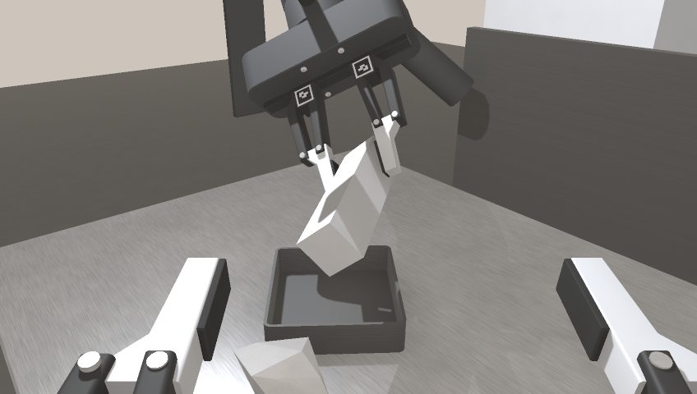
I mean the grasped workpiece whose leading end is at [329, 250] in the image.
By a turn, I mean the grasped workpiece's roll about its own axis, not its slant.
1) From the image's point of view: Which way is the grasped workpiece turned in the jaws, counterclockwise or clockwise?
counterclockwise
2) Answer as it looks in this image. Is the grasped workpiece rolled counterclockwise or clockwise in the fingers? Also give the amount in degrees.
15 degrees counterclockwise
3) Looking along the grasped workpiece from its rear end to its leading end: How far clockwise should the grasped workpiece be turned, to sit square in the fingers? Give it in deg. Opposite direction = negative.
-15
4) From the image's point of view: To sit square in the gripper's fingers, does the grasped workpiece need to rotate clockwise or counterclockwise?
clockwise
